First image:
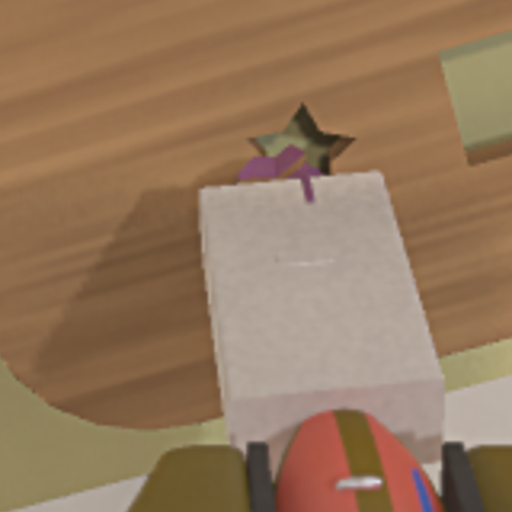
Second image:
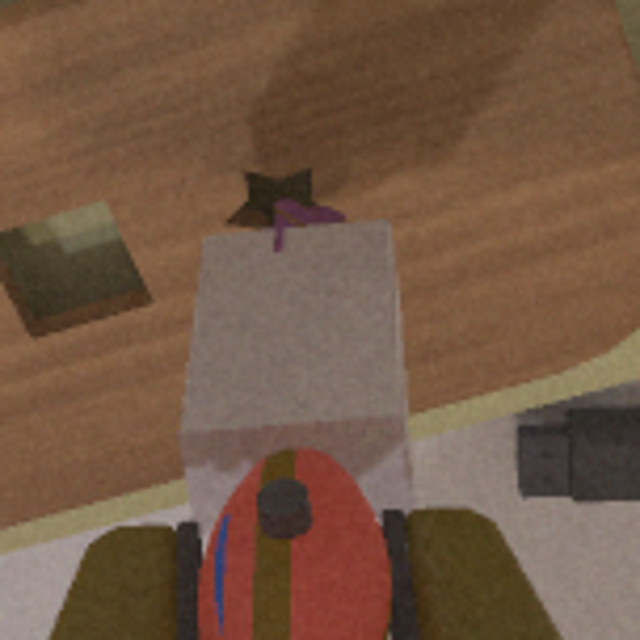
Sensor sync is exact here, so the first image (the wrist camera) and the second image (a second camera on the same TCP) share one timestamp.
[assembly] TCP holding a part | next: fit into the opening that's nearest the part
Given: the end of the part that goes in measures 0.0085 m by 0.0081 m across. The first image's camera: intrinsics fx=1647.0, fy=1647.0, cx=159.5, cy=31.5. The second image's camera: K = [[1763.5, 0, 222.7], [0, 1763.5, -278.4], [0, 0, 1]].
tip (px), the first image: [281, 170]
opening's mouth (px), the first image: [300, 154]
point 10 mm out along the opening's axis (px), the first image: [315, 219]
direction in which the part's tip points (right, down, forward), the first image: [-0.06, -0.52, 0.85]
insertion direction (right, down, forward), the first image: [-0.03, -0.41, 0.91]
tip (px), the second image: [302, 226]
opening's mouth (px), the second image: [279, 207]
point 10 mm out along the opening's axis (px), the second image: [281, 294]
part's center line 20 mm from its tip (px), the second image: [299, 390]
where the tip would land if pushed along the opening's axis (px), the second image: [302, 206]
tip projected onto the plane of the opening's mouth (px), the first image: [278, 155]
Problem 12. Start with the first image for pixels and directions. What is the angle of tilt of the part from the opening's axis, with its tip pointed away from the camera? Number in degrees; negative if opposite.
-7
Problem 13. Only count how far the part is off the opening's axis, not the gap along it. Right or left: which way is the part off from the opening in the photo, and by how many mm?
Left, 2 mm
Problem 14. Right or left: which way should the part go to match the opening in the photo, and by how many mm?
Right, 2 mm
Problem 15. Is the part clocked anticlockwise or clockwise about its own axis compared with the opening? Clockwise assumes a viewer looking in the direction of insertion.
clockwise
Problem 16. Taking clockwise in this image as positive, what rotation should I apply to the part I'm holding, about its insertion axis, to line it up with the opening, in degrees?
-13°
